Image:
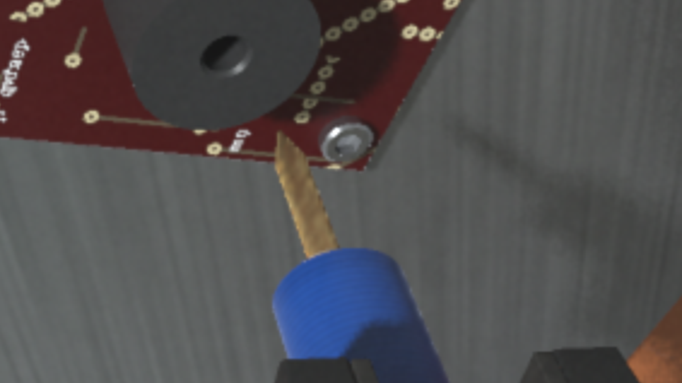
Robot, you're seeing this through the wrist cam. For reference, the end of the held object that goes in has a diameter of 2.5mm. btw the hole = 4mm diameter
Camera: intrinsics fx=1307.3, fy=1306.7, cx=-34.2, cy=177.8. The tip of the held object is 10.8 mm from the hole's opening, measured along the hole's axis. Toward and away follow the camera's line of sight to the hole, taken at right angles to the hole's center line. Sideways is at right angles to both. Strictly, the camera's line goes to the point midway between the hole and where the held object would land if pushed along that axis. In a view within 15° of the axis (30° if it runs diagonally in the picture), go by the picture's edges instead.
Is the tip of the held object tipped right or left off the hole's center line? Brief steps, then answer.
Tip at (279, 132)
20 mm back along its center line: (344, 310)
If it were straight, that would be at (365, 309)
The difference has a component of 19.4 px left
At about 14.1 px/mm, that's 19.4 / 14.1 = 1.4 mm
Its tail end leans asin(1.4 / 20) = 4° that way, so its tip points right
Answer: Right
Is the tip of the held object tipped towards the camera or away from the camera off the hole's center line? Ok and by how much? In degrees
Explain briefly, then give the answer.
Tip at (279, 132)
20 mm back along its center line: (344, 310)
If it were straight, that would be at (365, 309)
The difference has a component of 6.9 px towards the camera
At about 8.29 px/mm, that's 6.9 / 8.29 = 0.8 mm
Its tail end leans asin(0.8 / 20) = 2° that way, so its tip points away from the camera
Answer: Away, 2°
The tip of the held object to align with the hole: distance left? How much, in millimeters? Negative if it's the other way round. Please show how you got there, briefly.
Tip at (279, 132), hole at (226, 56)
Gap along the axis ≈ 10.8 mm
Pushed straight in, it lands at (242, 54)
Its miss has a component of 15.1 px right
Scale that way ≈ 11.39 px/mm
Offset = 15.1 / 11.39 = 1.3 mm
Answer: 1.3
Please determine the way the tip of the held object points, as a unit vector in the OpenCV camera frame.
[-0.06, -0.67, 0.74]
